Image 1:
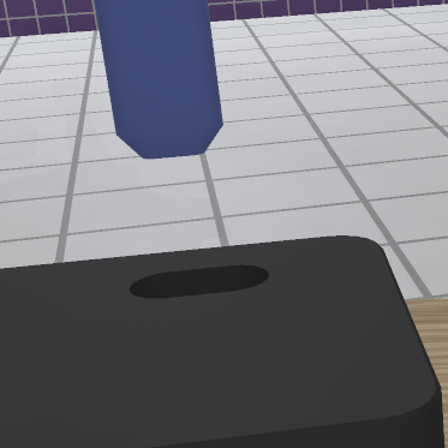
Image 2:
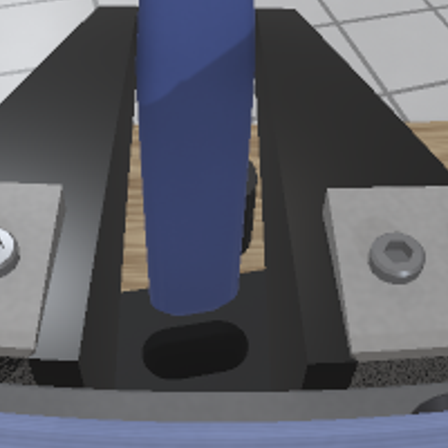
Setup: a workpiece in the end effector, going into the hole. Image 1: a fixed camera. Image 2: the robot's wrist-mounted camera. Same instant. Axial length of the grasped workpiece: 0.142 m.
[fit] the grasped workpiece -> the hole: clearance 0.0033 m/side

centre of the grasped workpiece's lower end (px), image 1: (173, 154)
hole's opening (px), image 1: (199, 281)
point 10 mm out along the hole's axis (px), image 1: (191, 224)
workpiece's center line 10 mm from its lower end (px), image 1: (164, 90)
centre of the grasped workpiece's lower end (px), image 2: (193, 304)
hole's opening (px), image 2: (195, 349)
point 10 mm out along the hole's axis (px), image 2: (195, 325)
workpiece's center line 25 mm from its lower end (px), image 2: (194, 220)
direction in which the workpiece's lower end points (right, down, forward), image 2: [-0.02, 0.80, 0.60]
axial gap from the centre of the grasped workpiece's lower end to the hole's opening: 22.6 mm
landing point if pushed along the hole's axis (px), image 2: (193, 362)
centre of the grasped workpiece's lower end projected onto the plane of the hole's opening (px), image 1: (192, 288)
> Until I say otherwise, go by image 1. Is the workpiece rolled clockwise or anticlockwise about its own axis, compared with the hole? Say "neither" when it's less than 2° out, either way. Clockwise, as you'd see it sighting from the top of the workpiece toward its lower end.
neither
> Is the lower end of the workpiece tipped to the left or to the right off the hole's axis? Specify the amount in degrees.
0°
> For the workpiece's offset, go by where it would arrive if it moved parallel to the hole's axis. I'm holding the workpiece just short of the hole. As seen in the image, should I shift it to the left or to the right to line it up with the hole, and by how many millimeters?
To the right, 1.3 mm
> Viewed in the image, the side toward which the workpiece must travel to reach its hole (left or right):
Right
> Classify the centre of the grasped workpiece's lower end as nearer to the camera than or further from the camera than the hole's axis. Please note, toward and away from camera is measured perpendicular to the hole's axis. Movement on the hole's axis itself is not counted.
nearer
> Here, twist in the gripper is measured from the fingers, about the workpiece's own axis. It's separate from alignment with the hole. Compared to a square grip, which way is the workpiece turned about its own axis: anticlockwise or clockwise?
anticlockwise
